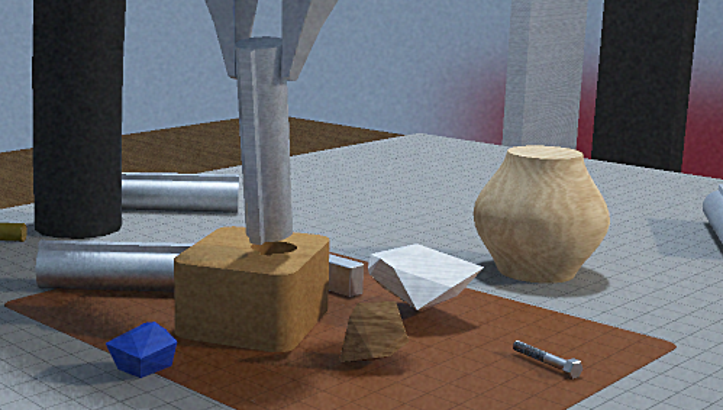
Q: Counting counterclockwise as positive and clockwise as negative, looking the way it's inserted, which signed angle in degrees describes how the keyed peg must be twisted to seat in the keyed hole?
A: 8°
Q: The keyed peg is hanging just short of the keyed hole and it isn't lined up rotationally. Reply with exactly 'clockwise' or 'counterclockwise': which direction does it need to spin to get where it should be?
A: counterclockwise
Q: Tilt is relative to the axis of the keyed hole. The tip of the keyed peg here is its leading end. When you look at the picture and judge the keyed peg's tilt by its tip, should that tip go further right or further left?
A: The tip should go further left.
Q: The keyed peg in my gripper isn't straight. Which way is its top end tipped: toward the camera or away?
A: Toward the camera.
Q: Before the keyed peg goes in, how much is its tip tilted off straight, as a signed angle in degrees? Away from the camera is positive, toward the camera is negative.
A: +10°
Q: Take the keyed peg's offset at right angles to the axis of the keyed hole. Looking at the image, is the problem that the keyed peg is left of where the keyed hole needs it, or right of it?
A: It's left of it.
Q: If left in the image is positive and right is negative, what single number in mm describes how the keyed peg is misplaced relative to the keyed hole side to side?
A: +2.8 mm
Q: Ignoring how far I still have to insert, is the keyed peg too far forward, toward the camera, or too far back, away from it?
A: It's too far forward.
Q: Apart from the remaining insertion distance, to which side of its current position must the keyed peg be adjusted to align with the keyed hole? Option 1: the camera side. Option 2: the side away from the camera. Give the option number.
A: 2
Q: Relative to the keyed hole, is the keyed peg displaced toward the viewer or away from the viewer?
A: Toward the viewer
